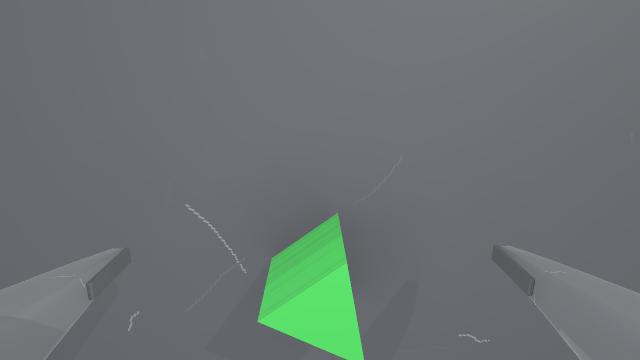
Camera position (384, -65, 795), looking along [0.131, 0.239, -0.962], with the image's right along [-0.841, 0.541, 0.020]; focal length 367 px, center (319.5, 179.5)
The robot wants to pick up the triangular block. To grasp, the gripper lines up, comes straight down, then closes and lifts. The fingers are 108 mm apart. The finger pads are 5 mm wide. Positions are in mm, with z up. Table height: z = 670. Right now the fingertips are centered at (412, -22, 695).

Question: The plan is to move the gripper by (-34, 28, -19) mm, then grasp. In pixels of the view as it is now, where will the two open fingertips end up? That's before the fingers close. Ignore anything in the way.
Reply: (283, 242) and (585, 240)

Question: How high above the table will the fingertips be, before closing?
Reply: 6 mm

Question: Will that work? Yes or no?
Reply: No

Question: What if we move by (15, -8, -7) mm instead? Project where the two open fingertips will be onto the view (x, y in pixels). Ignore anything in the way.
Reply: (88, 247) and (429, 245)

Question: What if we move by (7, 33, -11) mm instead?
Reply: (193, 320) and (499, 317)

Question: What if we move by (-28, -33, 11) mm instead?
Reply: (108, 109) and (558, 109)
